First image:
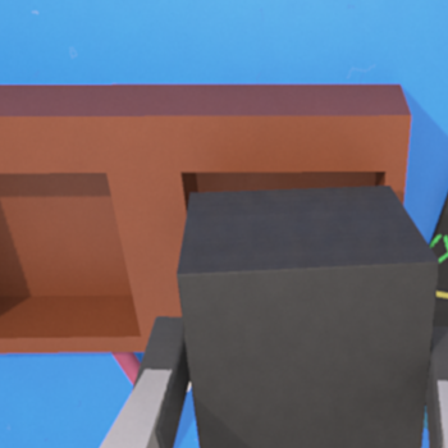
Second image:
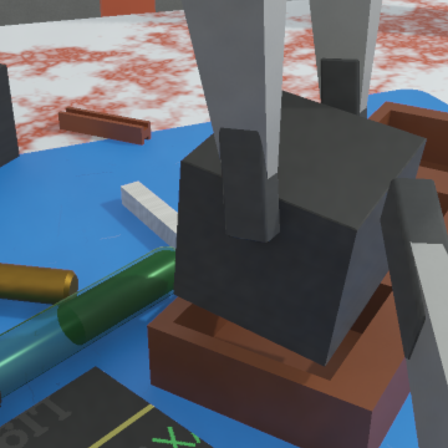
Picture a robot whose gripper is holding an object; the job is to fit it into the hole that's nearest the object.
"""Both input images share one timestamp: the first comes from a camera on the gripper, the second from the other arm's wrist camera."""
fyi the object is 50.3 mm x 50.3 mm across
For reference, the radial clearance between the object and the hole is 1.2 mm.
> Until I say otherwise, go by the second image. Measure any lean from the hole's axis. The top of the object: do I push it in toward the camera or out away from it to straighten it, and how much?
Out away from the camera, 8 degrees

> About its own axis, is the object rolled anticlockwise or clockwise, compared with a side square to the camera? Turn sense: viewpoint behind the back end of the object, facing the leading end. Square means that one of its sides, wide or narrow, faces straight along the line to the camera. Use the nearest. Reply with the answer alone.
Clockwise

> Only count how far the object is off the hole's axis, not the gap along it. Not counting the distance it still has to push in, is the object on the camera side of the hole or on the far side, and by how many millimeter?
On the camera side, 2.0 mm.

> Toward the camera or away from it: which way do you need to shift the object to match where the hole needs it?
Away

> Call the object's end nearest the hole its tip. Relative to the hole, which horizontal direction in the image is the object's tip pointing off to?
Left

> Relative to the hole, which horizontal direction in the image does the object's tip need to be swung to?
Right

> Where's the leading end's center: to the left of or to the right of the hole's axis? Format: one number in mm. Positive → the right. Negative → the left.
-0.9

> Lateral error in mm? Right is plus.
-0.9 mm
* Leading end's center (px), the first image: [294, 280]
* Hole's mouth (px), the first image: [286, 260]
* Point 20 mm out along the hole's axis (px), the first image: [285, 300]
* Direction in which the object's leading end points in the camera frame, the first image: [-0.12, -0.53, 0.84]
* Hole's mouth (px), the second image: [286, 304]
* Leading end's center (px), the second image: [284, 281]
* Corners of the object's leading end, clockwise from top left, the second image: [252, 212], [390, 268], [324, 367], [173, 295]
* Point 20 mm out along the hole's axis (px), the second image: [289, 251]
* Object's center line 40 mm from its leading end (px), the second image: [302, 177]
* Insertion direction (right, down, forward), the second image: [0.03, 0.86, 0.51]
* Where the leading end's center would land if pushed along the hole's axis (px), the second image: [283, 307]
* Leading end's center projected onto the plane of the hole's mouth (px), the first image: [294, 260]
